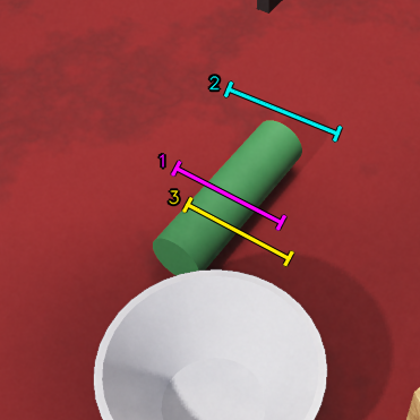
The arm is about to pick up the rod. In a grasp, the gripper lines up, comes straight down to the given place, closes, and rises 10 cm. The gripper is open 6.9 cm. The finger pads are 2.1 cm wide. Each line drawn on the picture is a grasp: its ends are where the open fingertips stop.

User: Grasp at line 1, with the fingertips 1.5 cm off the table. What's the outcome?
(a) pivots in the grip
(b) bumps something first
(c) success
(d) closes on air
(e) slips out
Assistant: c
